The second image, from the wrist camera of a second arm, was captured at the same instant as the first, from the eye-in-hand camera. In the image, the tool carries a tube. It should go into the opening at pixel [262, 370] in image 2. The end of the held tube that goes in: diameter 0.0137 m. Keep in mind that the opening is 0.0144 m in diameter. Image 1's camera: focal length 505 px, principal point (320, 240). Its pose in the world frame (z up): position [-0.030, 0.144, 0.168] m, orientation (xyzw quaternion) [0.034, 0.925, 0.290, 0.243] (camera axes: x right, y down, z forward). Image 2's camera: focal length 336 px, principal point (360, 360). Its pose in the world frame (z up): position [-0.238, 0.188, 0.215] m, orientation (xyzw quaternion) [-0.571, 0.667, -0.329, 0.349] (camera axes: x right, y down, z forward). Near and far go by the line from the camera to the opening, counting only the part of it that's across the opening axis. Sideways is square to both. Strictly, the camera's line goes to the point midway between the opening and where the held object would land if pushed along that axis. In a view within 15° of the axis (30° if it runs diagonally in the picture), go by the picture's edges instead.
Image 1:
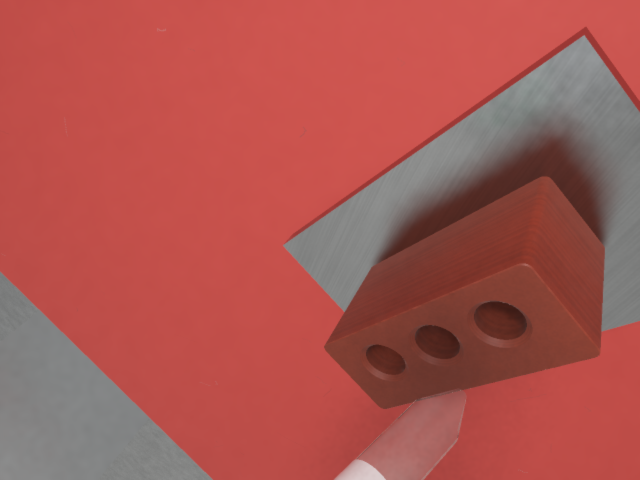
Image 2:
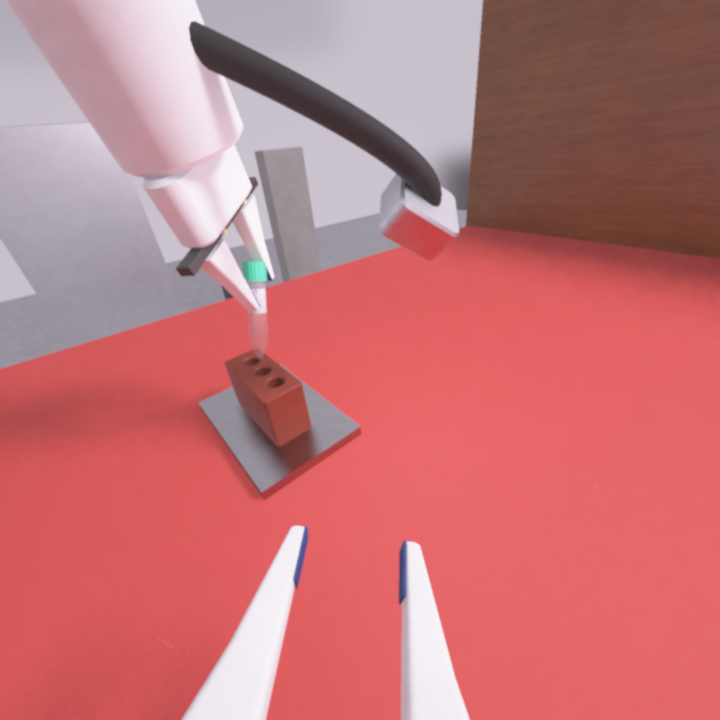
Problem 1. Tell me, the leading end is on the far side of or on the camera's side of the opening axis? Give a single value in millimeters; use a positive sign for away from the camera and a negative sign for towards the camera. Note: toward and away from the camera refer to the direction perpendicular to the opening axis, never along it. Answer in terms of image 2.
-13.6

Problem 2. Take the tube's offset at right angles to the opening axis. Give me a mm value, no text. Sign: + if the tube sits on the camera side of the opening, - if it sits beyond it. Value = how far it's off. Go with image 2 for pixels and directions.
13.6

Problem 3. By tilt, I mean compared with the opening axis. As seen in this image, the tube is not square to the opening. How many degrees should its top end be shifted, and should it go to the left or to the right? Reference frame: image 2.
12.1 degrees, to the left

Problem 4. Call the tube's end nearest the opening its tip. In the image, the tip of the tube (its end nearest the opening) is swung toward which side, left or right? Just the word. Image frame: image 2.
left

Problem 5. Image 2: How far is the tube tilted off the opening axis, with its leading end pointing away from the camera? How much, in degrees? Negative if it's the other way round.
-15.9

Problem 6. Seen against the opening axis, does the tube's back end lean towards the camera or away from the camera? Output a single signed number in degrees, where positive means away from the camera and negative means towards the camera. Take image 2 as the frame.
15.9

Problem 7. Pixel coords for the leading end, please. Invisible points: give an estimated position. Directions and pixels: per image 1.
(460, 394)

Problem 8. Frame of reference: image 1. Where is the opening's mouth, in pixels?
(435, 346)

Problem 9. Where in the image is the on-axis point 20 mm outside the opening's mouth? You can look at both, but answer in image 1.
(416, 395)

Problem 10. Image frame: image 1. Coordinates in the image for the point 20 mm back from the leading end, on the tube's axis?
(416, 440)

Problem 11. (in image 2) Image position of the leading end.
(260, 358)

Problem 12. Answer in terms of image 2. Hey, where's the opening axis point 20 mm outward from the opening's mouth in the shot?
(256, 351)

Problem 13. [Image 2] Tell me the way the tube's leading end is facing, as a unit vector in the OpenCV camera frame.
[-0.01, 0.97, 0.24]

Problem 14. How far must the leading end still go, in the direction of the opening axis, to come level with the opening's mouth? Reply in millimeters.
20.1 mm

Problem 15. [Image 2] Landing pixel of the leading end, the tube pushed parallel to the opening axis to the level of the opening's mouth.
(266, 378)

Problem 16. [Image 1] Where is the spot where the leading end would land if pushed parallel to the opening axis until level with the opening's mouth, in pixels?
(476, 341)

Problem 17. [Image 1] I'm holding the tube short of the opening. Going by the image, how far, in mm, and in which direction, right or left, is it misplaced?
10.8 mm, right

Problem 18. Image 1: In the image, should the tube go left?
Yes

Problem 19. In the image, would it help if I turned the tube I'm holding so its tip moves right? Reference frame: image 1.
No

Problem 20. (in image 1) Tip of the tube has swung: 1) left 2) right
2
